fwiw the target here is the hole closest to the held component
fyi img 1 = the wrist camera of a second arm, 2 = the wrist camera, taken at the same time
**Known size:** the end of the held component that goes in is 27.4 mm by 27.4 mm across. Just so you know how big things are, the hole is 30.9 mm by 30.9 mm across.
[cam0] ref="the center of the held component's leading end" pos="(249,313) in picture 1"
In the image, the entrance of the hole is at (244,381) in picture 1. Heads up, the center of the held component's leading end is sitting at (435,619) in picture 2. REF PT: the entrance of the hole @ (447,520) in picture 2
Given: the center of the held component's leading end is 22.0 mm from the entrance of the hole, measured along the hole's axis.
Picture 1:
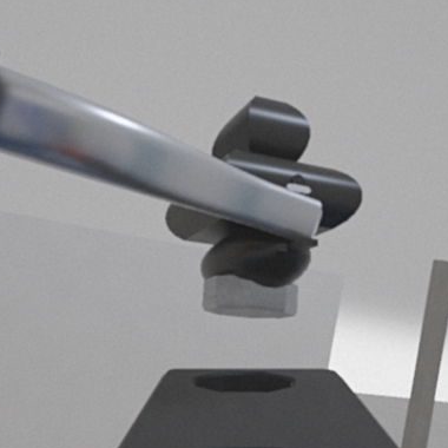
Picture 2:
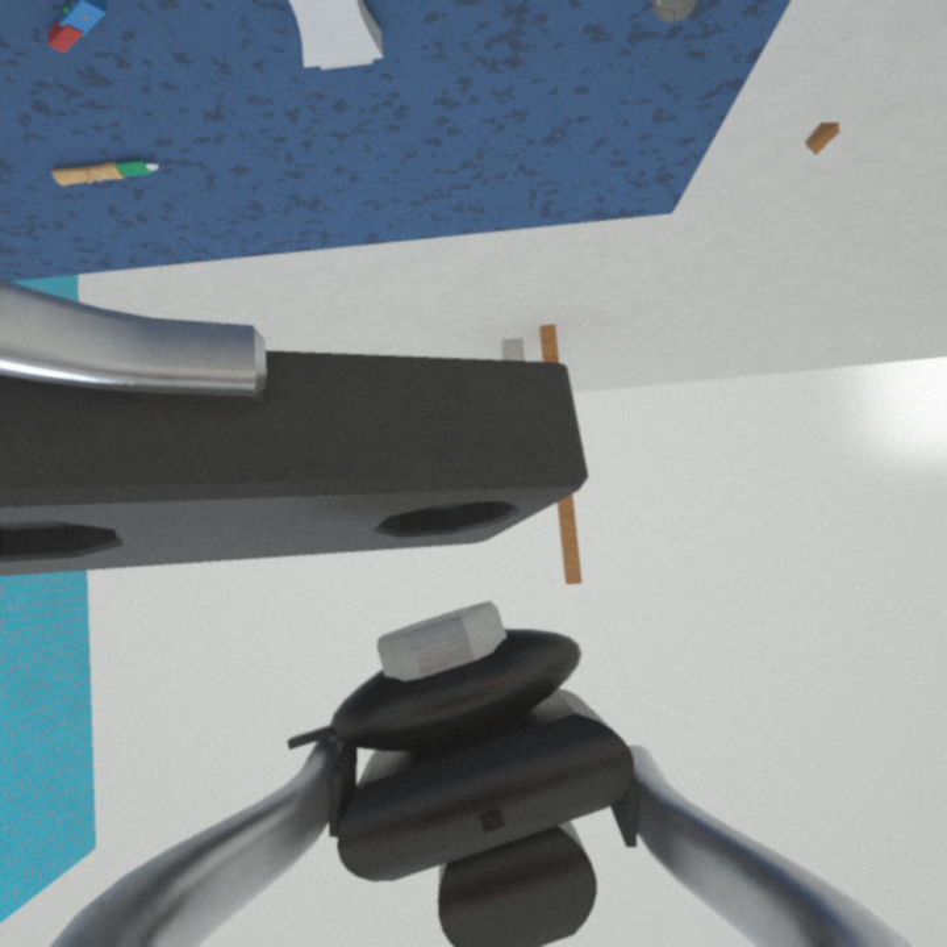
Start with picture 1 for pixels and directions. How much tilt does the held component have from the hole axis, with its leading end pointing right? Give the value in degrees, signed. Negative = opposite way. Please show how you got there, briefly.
Leading end at (249,313)
50 mm back along its center line: (257,160)
If it were straight, that would be at (249,152)
The difference has a component of 8.8 px right
At about 3.13 px/mm, that's 8.8 / 3.13 = 2.8 mm
Its rear end leans asin(2.8 / 50) = 3° that way, so its leading end points left
Final answer: -3
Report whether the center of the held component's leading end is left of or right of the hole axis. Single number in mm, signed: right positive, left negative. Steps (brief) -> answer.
Leading end at (249,313), hole at (244,381)
Gap along the axis ≈ 22.0 mm
Pushed straight in, it lands at (249,384)
Its miss has a component of 5.4 px right
Scale that way ≈ 3.19 px/mm
Offset = 5.4 / 3.19 = 1.7 mm
Final answer: 1.7
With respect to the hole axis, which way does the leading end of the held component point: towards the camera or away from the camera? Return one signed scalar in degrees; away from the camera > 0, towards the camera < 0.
-12
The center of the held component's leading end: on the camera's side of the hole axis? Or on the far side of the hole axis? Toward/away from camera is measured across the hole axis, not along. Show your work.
Picture 1: leading end at (249,313), hole at (244,381)
Picture 2: leading end at (435,619), hole at (447,520)
Let g be the gap along the axis, d the offset away from picture 1's camera, and s the offset to the right in picture 1
s ≈ 1.7 mm
In picture 1 it looks 20.5 mm out along the axis: 0.98 g + 0.2 d = 20.5
In picture 2 it looks -5.5 mm across the axis (right is positive): 0.92 d - 0.38 s = -5.5
Solving: g = 22.0 mm, d = -5.3 mm
Final answer: camera's side
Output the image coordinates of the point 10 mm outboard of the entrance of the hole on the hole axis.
(243,349)
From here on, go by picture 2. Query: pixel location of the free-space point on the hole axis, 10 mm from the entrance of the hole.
(453,563)
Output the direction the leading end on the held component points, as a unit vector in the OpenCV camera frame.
[-0.30, -0.94, 0.14]
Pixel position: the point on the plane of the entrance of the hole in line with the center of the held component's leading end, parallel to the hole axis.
(423,523)
